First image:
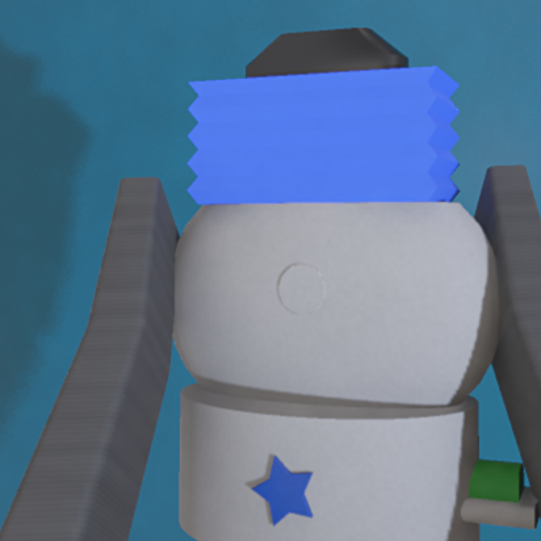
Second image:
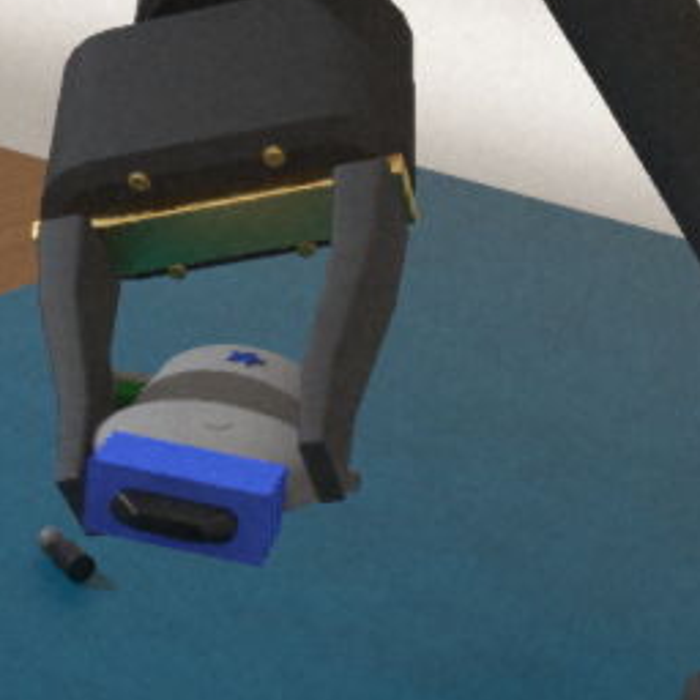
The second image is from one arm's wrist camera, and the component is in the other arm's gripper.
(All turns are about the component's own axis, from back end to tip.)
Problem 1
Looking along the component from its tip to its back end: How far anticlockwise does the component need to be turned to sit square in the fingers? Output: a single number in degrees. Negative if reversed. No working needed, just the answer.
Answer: +20

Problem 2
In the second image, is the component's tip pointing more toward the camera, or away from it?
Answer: Toward

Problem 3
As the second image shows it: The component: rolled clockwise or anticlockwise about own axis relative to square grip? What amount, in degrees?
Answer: Clockwise, 20°

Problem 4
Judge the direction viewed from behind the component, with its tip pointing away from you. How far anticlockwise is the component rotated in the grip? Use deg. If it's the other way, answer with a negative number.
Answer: +20

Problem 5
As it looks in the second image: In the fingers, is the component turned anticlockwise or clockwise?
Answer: Clockwise
